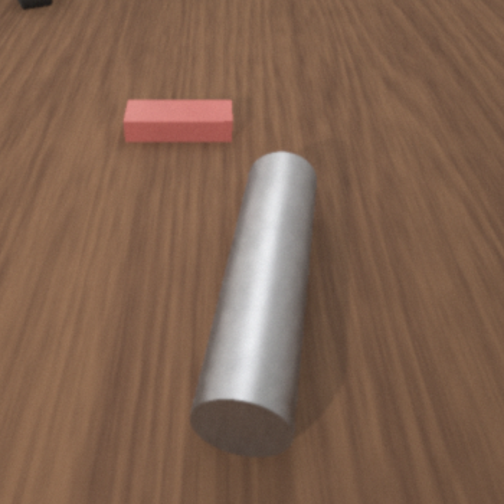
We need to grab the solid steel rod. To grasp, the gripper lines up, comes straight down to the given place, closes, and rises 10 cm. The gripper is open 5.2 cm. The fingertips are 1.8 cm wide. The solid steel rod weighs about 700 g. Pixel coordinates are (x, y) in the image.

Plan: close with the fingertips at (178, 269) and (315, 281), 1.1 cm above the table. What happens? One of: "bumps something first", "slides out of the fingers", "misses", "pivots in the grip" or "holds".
holds
